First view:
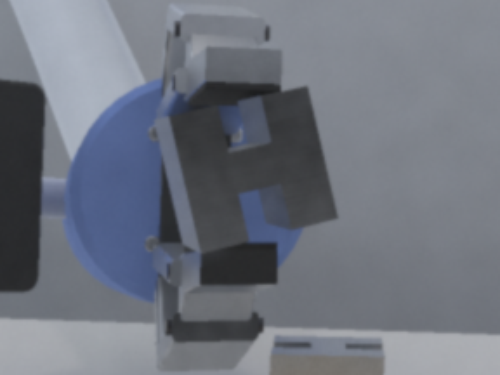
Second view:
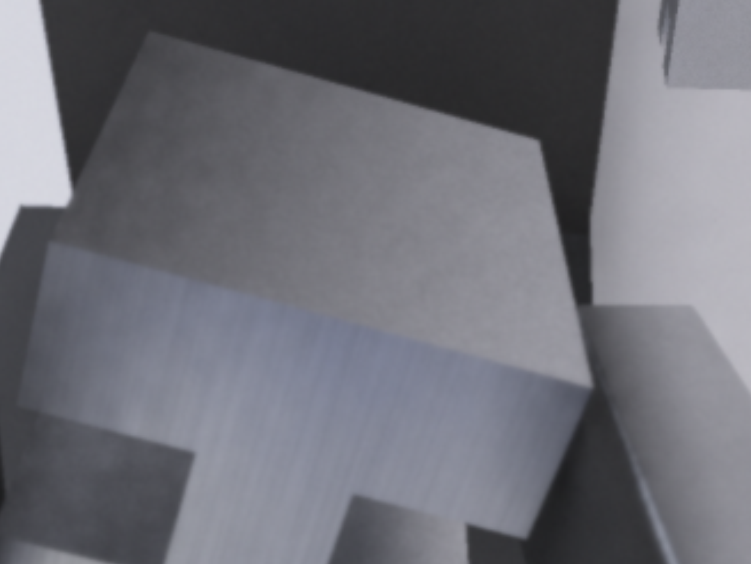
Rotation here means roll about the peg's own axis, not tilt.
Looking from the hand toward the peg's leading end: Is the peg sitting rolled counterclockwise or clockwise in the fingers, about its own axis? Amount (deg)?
Clockwise, 15 degrees

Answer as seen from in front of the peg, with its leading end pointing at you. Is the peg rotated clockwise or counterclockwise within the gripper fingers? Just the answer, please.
Counterclockwise

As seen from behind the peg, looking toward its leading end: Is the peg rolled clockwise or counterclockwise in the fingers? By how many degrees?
Clockwise, 15 degrees

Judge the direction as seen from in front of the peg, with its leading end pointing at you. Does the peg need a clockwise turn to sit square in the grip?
Yes
